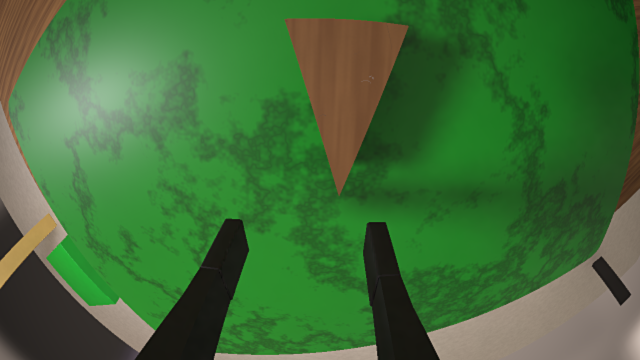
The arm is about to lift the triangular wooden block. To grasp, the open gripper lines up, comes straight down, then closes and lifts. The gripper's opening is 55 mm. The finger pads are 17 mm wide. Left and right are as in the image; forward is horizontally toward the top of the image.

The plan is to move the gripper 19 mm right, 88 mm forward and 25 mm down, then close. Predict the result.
It's held firmly, and lifts cleanly.
